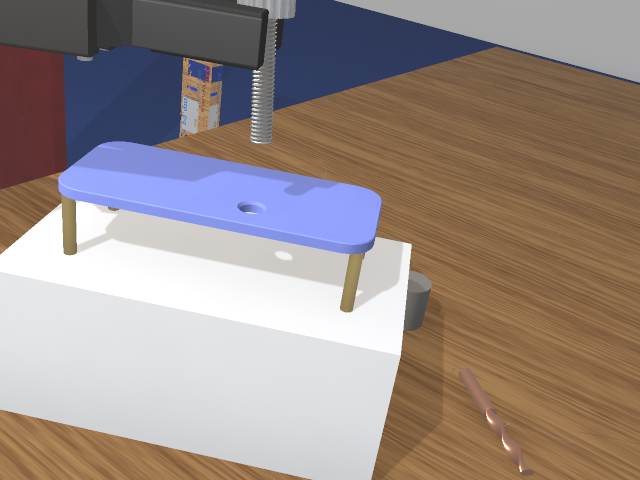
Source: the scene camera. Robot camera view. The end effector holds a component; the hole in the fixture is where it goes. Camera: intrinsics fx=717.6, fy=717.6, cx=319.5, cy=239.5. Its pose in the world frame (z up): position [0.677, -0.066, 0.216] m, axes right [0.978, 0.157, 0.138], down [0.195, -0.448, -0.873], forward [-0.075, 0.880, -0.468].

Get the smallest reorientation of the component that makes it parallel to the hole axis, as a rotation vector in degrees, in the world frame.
[4, 4, 0]

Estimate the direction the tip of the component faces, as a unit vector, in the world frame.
[0.08, -0.06, -1.00]

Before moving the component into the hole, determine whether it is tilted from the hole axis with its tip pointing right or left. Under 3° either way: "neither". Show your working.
Tip at (261, 141)
30 mm back along its center line: (264, 55)
If it were straight, that would be at (270, 57)
The difference has a component of 5.8 px left
At about 2.99 px/mm, that's 5.8 / 2.99 = 1.9 mm
Its top leans asin(1.9 / 30) = 4° that way, so its tip points right
Final answer: Right

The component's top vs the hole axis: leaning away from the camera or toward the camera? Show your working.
If it were straight, the component would be seen about 69° from end-on
It's seen about 74° from end-on
Its top leans 74 - 69 = 5° away from the camera, so its tip points toward the camera
Final answer: Away

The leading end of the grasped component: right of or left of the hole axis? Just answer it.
Right

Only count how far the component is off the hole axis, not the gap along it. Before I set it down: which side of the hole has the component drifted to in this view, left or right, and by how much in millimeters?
Right, 0.8 millimeters

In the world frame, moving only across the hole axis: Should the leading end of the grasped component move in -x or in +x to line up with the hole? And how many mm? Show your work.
Move right ≈ -0.8 mm, along [0.98, 0.19, 0.00]
Move away from the camera ≈ 0.7 mm, along [-0.19, 0.98, 0.00]
x: -0.8 × 0.98 + 0.7 × -0.19 = -0.9 mm
Final answer: -x, 0.9 mm

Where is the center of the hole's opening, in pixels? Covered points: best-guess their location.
(252, 207)

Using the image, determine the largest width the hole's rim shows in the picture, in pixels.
24 px

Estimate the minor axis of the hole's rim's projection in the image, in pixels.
10 px

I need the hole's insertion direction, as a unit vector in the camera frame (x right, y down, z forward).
[-0.14, 0.87, 0.47]

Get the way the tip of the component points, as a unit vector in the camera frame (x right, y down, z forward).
[-0.07, 0.91, 0.41]

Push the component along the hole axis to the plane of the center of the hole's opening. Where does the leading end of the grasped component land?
(254, 208)

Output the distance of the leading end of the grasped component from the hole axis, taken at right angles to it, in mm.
1.0 mm
